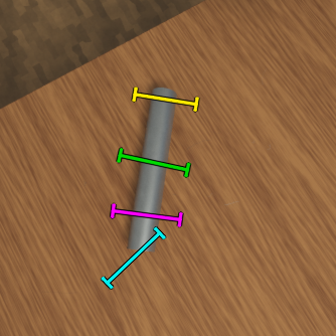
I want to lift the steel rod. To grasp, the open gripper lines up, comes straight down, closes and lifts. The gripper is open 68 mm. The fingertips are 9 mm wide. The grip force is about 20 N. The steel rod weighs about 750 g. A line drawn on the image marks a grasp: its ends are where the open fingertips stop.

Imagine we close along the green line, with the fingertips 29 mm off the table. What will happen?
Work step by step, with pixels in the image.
Open fingertips: (120, 155) and (187, 169)
Way in: clear.
Between the pads: nothing. They close 2 mm short of it.
Answer: The fingers miss it, and close on air.
